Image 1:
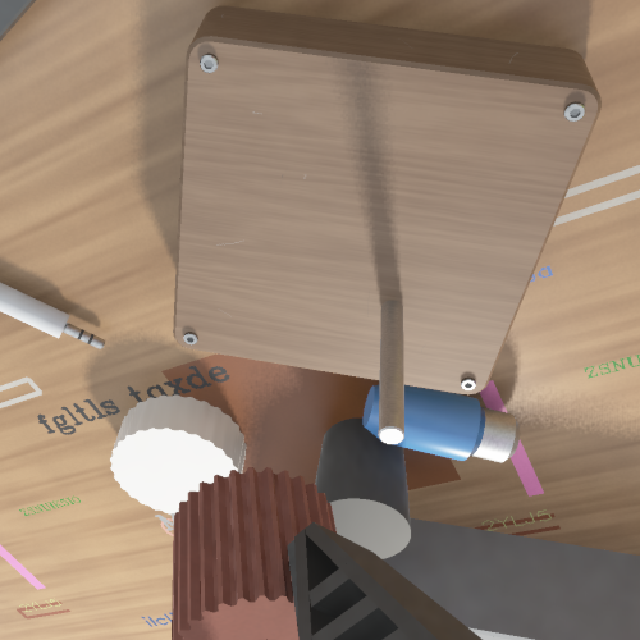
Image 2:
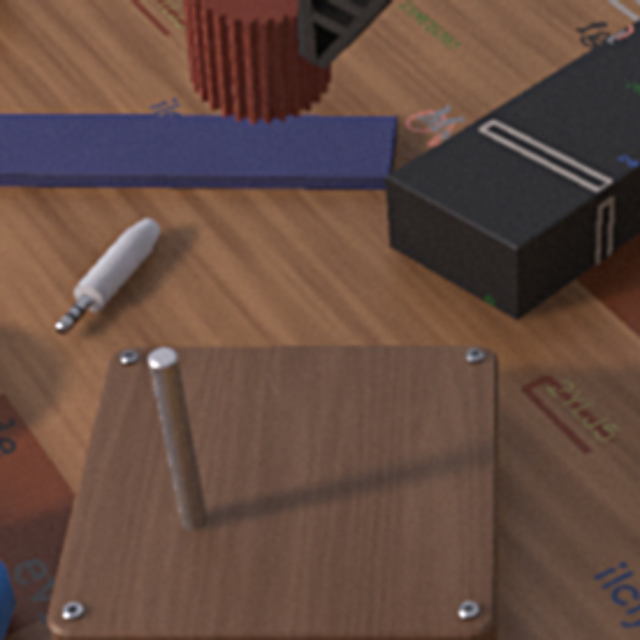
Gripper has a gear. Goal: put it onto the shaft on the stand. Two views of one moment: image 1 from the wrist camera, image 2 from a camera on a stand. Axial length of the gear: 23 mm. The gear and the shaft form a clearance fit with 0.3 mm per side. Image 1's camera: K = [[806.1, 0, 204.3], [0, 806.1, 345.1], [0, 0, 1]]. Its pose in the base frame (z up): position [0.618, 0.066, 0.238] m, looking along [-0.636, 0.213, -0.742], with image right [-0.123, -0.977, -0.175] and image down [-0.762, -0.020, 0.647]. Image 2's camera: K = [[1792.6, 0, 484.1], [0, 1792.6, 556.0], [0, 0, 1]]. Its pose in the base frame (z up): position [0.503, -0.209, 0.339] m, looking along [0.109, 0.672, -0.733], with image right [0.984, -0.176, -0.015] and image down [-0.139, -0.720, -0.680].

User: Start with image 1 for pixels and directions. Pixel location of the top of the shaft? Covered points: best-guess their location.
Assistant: (391, 436)

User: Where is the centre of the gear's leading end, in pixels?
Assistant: (253, 523)

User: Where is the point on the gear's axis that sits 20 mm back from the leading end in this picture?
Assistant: (262, 631)

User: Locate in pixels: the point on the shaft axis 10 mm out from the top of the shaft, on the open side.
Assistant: (391, 471)

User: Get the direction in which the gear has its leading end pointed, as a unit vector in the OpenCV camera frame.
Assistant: [-0.02, -0.60, 0.80]

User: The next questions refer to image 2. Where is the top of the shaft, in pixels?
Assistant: (162, 356)

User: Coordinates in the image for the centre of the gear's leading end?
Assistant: (261, 73)

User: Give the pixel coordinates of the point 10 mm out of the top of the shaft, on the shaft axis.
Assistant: (155, 316)

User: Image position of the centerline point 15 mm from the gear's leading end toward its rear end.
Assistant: (257, 9)

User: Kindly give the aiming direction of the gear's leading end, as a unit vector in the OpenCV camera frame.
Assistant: [-0.07, 0.53, 0.85]

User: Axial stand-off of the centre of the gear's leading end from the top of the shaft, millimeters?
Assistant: 45.4 mm

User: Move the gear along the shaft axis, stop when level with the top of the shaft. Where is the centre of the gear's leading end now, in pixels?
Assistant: (284, 269)

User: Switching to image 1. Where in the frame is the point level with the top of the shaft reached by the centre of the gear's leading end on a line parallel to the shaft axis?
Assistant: (282, 344)

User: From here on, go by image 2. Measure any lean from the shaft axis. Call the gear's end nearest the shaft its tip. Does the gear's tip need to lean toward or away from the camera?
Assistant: It needs to lean toward the camera.

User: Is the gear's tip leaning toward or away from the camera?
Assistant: It's leaning away from the camera.

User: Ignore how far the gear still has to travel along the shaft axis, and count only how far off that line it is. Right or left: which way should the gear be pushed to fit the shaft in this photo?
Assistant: It should be pushed to the left.

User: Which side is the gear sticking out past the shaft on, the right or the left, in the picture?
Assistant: right

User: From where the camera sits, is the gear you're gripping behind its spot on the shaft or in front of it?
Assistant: Behind

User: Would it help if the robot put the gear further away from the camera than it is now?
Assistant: No

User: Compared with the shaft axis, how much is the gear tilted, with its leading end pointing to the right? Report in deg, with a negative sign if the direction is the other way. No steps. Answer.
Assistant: -3

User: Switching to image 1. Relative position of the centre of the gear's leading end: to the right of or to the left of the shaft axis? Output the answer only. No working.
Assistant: Left

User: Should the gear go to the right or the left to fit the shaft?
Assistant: It should go to the right.

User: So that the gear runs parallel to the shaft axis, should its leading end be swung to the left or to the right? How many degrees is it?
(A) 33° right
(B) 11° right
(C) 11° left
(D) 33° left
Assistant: B

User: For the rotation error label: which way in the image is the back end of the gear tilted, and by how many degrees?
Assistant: Right, 11°

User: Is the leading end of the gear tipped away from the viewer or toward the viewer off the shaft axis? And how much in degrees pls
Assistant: Away, 4°

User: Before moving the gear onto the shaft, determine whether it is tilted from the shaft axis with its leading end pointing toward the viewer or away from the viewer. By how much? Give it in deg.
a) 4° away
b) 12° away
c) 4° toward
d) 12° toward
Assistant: a

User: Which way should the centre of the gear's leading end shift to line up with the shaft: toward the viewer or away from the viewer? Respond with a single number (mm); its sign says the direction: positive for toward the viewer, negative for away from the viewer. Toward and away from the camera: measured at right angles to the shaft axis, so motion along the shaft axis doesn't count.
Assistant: -24.3

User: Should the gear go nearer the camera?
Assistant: No
